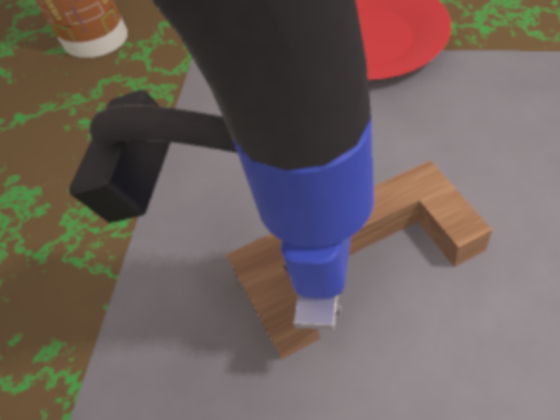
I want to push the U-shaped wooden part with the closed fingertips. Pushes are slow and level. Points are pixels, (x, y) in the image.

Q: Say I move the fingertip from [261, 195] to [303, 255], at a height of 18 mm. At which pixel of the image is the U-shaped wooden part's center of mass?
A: [354, 242]

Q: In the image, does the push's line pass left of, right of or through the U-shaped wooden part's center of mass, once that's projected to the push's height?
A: Left of it

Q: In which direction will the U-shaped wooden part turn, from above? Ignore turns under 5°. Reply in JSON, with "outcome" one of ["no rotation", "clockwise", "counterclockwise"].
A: {"outcome": "counterclockwise"}
